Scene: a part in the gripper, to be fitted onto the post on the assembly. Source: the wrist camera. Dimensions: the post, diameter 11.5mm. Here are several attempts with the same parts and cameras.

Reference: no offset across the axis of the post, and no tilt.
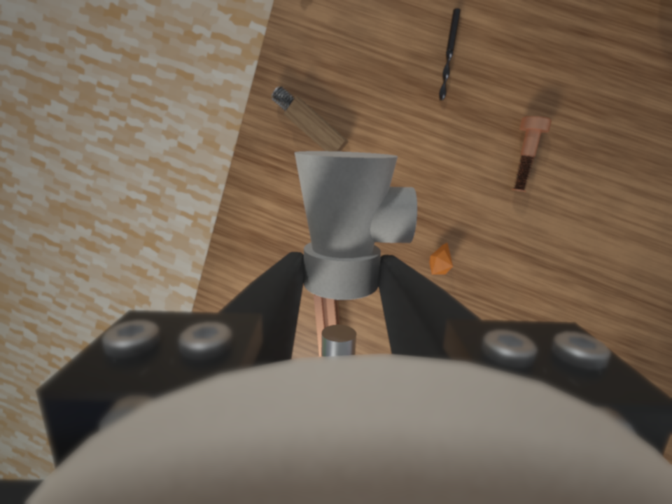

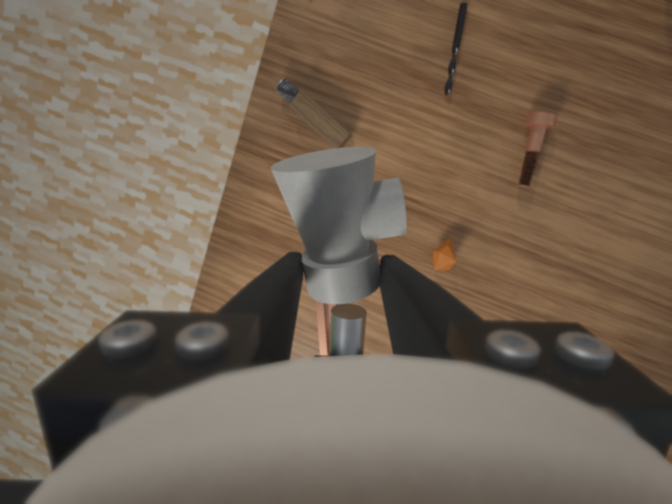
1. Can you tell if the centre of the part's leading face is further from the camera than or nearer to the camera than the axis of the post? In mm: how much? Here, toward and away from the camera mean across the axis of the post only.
1.1 mm further
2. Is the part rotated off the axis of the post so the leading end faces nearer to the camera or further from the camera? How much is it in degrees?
7.7° further
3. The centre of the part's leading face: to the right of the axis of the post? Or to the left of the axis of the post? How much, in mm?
1.9 mm left
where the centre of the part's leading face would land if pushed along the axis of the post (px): (342, 309)

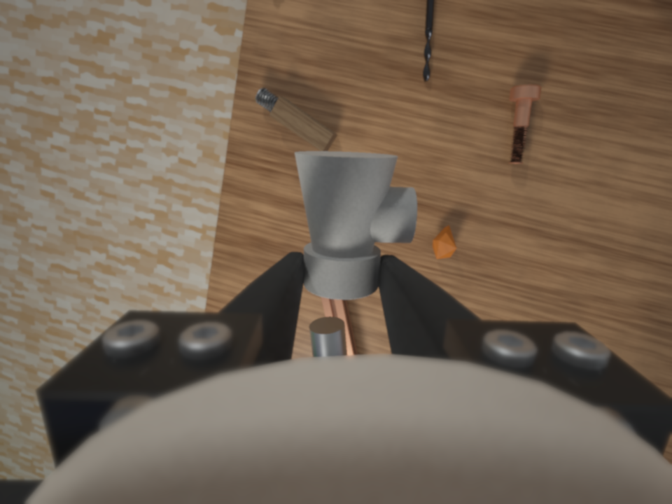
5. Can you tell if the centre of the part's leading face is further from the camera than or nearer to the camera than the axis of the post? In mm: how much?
1.2 mm further
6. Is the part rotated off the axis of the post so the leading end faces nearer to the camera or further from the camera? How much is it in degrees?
0.0°
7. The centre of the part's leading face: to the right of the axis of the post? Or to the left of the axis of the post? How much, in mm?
5.7 mm right
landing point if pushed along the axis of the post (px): (344, 321)

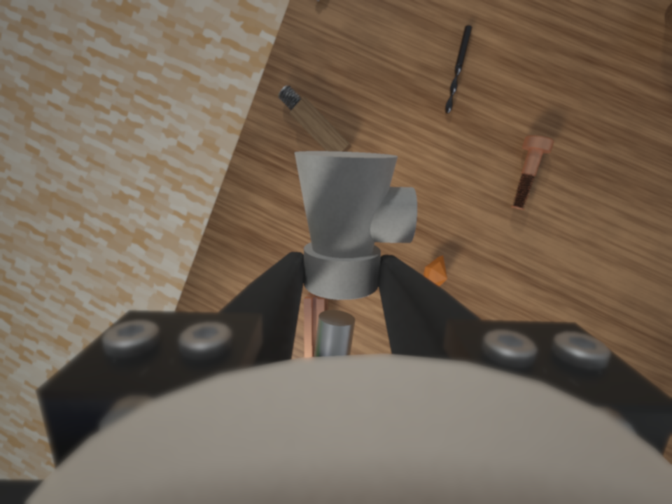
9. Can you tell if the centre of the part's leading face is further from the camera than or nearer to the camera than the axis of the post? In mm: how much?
3.9 mm further
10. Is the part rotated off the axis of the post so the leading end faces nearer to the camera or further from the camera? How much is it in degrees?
2.7° further
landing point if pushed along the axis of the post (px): (337, 312)

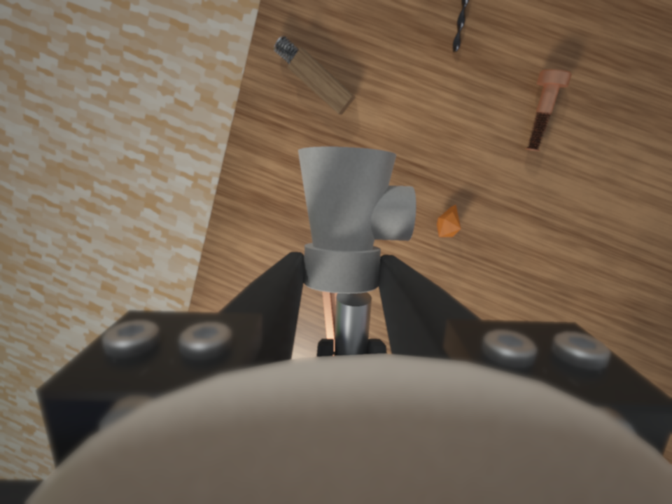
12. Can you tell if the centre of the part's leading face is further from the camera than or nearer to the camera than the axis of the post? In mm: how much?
1.9 mm nearer
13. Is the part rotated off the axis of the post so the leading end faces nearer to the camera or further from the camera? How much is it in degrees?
14.7° nearer
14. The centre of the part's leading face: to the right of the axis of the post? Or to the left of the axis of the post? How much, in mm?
4.4 mm left
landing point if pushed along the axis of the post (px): (340, 299)

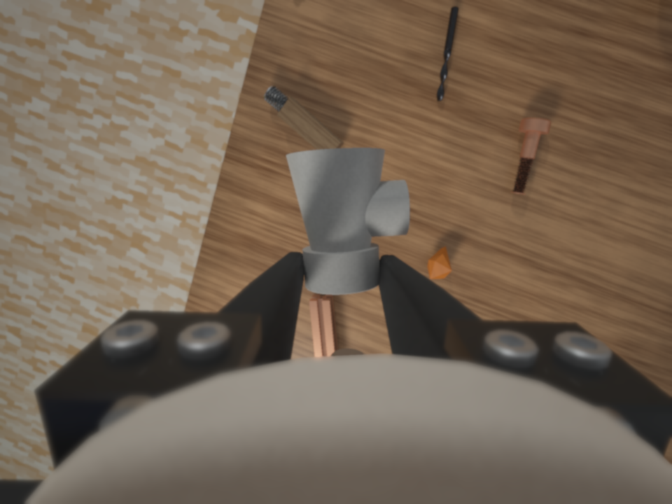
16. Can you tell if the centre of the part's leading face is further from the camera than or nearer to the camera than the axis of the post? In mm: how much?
9.9 mm further
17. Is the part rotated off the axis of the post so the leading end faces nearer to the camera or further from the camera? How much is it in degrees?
7.6° nearer
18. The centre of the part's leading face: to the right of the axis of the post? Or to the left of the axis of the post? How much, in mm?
3.0 mm left
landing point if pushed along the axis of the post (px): (340, 341)

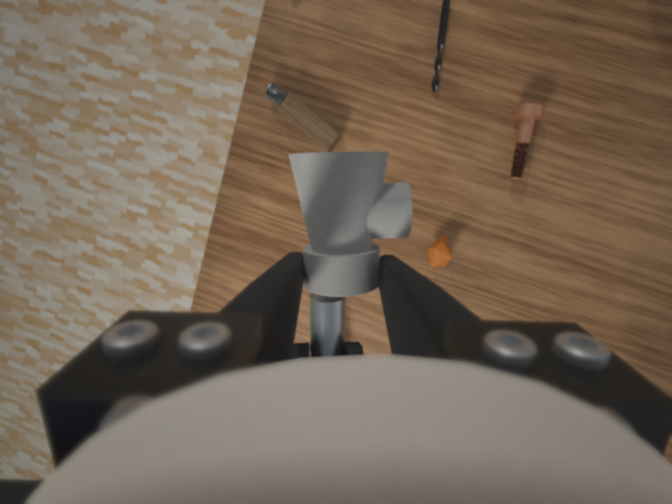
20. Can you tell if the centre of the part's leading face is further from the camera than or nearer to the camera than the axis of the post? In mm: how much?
0.2 mm nearer
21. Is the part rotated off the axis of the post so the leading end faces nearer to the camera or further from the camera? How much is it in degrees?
2.3° nearer
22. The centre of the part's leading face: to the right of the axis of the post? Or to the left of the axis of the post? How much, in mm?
4.5 mm right
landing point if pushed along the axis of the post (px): (341, 295)

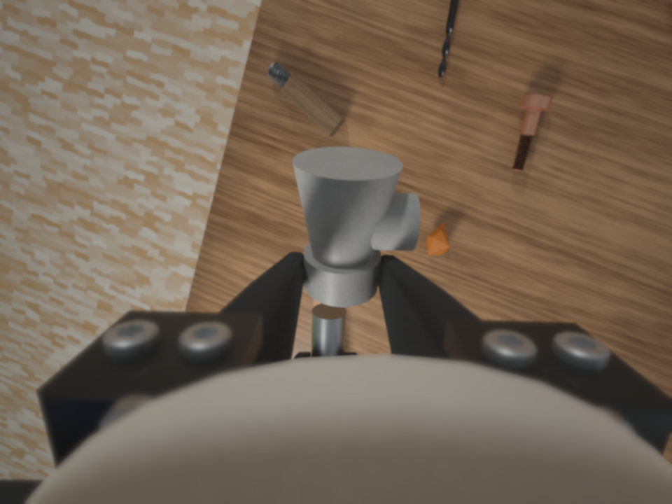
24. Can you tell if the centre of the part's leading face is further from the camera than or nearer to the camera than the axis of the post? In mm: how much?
1.9 mm nearer
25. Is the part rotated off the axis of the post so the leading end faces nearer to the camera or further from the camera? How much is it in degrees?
10.1° further
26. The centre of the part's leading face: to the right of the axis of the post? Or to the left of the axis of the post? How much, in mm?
3.4 mm right
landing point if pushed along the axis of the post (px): (339, 314)
